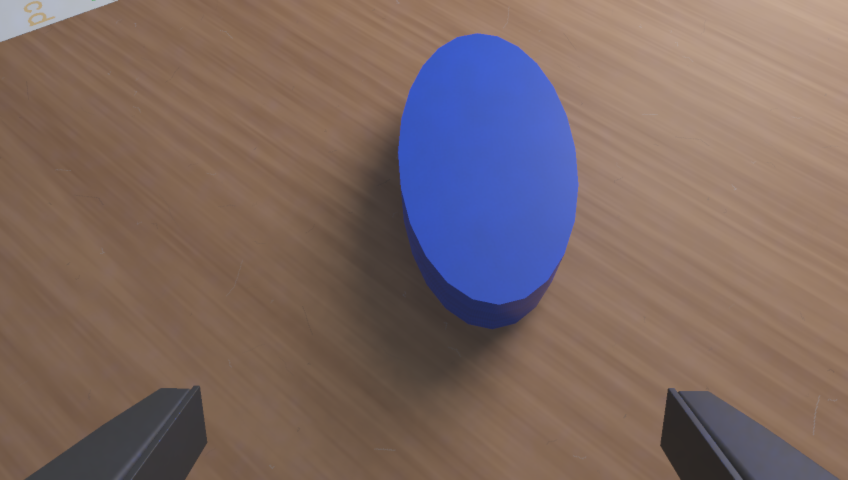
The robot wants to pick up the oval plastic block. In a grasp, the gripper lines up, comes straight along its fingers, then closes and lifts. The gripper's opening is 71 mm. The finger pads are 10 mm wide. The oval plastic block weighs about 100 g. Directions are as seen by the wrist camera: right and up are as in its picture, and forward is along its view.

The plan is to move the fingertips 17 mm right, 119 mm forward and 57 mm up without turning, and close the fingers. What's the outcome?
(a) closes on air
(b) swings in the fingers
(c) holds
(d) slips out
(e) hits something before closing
c

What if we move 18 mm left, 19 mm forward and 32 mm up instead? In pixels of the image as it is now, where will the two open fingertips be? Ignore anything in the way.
[145, 211] and [523, 211]
